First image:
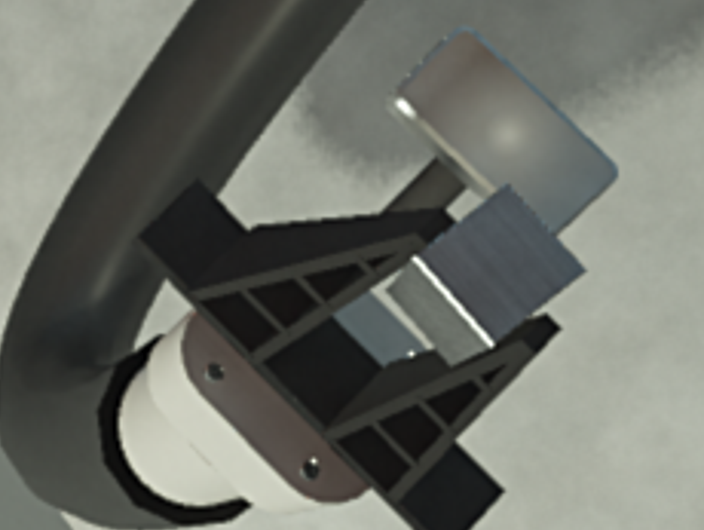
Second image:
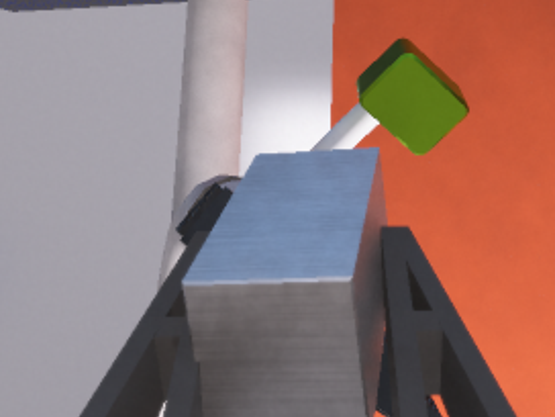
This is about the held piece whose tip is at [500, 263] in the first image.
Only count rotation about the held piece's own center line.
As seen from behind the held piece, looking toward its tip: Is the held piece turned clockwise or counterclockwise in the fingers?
Counterclockwise
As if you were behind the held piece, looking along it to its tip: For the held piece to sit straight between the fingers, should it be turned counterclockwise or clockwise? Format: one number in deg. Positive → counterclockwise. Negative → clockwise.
-4.9
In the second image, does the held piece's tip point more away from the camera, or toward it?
Away
